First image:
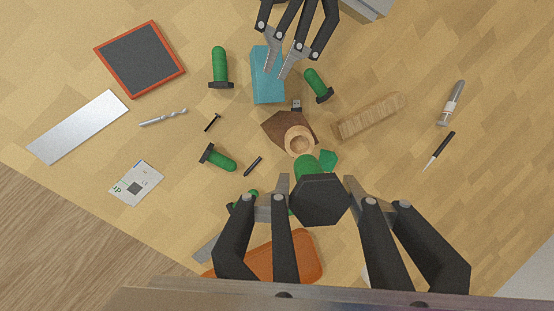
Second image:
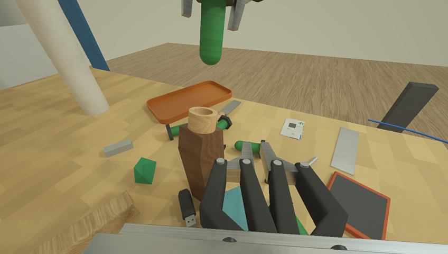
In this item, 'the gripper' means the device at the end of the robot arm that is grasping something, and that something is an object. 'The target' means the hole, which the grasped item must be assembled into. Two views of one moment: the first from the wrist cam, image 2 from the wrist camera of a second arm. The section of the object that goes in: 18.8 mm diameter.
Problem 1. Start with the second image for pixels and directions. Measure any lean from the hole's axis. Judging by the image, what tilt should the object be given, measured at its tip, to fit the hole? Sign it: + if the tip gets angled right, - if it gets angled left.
-3.0°
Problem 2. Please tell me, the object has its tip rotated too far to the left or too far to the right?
Too far to the right.
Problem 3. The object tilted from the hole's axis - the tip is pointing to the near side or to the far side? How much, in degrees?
1.6° to the far side
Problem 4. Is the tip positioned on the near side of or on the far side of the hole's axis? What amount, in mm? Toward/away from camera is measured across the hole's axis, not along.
3.3 mm to the near side
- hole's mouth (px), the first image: (299, 144)
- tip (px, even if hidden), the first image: (304, 161)
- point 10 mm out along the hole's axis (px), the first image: (300, 148)
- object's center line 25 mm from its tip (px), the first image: (310, 178)
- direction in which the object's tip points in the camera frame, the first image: [-0.03, -0.40, 0.92]
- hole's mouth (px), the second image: (203, 111)
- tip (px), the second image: (209, 65)
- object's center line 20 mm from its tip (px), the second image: (211, 39)
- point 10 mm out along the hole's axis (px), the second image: (204, 101)
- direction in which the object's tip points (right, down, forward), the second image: [-0.11, 0.90, 0.43]
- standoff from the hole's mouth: 43.9 mm
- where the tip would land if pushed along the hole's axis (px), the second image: (204, 112)
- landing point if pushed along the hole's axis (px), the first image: (299, 141)
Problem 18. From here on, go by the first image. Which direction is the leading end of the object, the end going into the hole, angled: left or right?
left
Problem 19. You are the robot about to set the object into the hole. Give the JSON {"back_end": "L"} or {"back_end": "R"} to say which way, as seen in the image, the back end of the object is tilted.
{"back_end": "R"}
